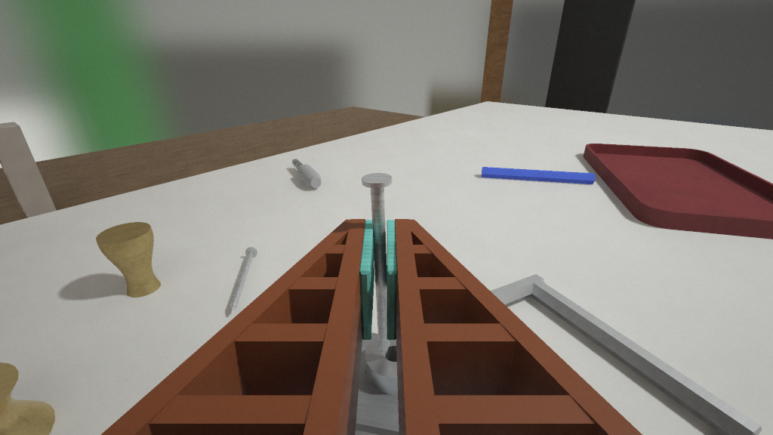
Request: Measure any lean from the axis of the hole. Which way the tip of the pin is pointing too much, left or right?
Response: It points too much to the right.
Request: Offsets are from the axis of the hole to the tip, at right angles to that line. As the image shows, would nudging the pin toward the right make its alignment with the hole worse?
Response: No
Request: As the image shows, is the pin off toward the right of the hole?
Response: No
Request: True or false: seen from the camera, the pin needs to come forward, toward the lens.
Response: False
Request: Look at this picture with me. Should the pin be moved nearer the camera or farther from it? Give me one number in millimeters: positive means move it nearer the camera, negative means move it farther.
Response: -1.2 mm
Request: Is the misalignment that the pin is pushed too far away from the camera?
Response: No
